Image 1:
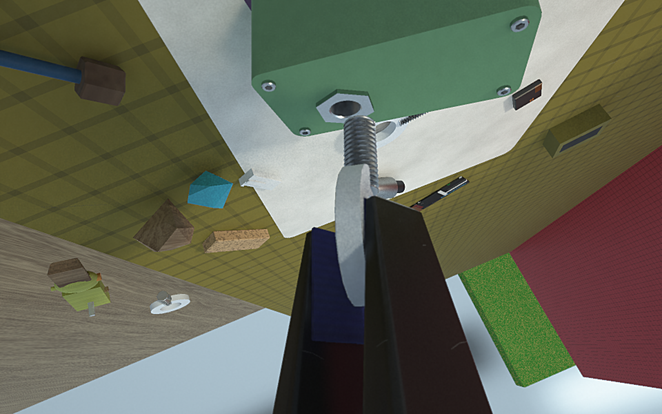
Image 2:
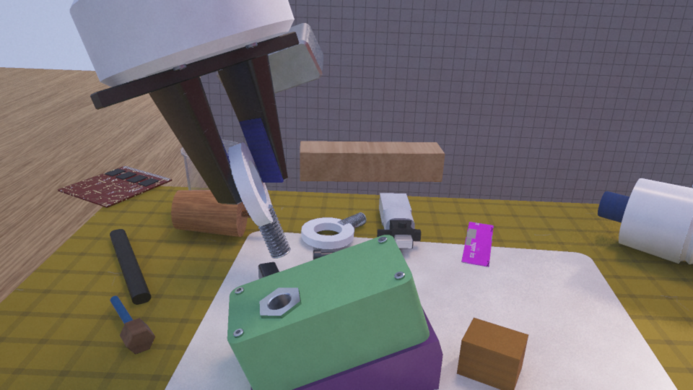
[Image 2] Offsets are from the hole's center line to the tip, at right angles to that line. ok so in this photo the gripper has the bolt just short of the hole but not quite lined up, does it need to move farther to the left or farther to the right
farther to the left

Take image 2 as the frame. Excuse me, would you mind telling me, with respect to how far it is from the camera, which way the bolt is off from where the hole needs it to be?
Too far from the camera

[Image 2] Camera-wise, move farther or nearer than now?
Nearer

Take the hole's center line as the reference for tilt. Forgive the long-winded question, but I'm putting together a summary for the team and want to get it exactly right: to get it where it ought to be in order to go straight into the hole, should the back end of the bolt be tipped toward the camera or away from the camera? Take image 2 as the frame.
Toward

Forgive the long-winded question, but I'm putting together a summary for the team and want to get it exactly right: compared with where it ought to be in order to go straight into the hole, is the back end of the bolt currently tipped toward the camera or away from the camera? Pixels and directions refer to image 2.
Away
